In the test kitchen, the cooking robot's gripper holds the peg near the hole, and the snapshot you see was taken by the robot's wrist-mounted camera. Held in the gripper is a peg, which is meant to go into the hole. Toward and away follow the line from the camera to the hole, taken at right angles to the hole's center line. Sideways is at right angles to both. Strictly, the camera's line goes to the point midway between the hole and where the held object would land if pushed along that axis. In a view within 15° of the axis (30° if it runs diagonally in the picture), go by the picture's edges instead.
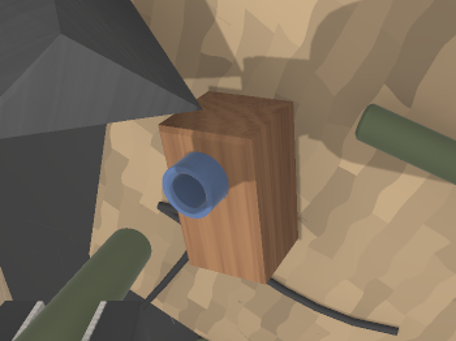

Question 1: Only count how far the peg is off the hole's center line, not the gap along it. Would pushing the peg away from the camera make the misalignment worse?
Yes
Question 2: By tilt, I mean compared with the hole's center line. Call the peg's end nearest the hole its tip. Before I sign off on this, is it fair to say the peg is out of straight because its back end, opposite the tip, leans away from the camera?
No
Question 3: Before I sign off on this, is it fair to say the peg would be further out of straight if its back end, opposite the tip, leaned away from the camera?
No
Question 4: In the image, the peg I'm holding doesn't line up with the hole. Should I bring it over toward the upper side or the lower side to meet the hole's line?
upper
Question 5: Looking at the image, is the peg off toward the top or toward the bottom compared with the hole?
It's off toward the bottom of the image.
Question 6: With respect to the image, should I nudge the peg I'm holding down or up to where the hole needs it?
up
